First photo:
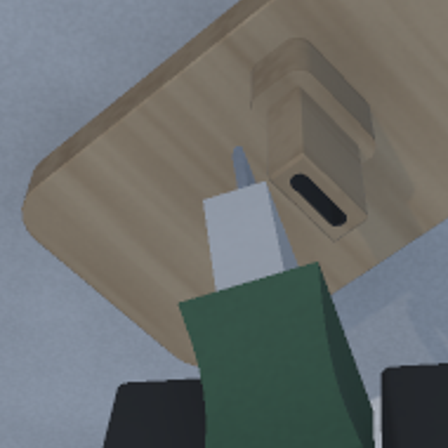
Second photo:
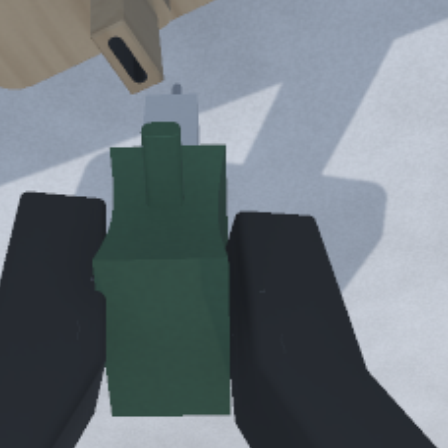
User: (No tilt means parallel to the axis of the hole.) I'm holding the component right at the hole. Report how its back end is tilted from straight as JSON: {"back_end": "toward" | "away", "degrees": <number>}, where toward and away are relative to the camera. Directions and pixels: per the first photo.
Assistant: {"back_end": "away", "degrees": 7.5}

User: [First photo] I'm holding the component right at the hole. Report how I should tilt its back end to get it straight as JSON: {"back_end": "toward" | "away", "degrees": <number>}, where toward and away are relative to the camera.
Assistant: {"back_end": "toward", "degrees": 7.5}

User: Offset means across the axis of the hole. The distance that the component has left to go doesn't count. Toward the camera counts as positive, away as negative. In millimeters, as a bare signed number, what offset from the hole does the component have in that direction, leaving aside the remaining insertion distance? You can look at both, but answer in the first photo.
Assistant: 5

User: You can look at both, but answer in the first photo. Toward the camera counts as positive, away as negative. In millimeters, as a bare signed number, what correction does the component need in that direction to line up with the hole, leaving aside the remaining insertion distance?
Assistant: -5

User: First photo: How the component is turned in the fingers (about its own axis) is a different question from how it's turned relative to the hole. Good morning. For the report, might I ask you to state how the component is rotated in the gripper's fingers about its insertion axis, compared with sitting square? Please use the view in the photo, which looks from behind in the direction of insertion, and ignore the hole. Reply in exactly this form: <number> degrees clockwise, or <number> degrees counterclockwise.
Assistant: 12.3 degrees counterclockwise

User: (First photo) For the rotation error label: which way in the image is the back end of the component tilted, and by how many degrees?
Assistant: Right, 7.3°

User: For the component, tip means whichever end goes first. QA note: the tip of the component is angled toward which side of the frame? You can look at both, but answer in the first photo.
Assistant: Left

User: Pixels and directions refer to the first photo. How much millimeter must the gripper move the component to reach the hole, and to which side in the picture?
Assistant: 8 mm to the right

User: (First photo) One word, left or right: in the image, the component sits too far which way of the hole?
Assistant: left

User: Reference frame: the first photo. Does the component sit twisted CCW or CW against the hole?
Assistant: It sits twisted 24.4° CW.

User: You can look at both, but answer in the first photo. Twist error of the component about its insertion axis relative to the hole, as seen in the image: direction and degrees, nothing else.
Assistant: clockwise 24.4°
